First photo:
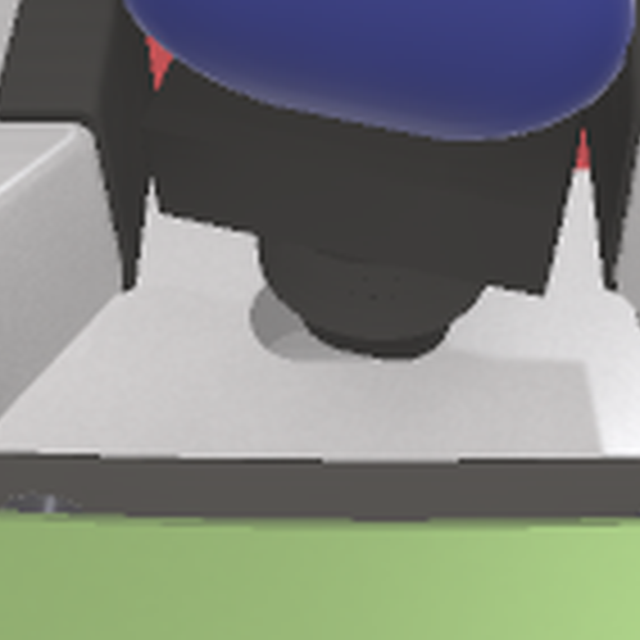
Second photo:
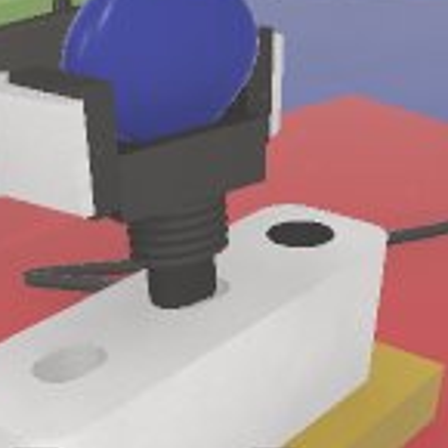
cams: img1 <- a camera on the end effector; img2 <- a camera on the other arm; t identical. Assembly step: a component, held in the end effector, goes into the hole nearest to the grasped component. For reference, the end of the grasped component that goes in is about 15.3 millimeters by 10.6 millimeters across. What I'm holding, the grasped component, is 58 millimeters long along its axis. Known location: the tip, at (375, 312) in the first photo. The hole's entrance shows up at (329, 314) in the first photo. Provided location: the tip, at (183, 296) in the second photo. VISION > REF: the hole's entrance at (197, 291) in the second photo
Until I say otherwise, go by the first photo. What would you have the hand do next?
Swing the component's back end 4 degrees away from the camera, pivoting on its tip. Roll it 15 degrees counterclockwise, as seen from its back end. Shift the component 4.5 mm left. Then slide it straight in.
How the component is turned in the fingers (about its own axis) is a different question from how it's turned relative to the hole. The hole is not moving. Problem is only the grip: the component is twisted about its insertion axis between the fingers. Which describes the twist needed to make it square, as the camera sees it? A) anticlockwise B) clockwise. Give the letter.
A
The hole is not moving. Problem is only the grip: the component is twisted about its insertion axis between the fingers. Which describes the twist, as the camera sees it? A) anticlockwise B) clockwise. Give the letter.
B
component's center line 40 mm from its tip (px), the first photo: (367, 37)
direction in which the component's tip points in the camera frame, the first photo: [0.01, 0.65, 0.76]
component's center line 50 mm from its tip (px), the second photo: (161, 27)
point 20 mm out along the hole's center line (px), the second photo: (195, 198)
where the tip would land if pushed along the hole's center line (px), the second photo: (183, 298)
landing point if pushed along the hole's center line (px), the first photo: (375, 315)
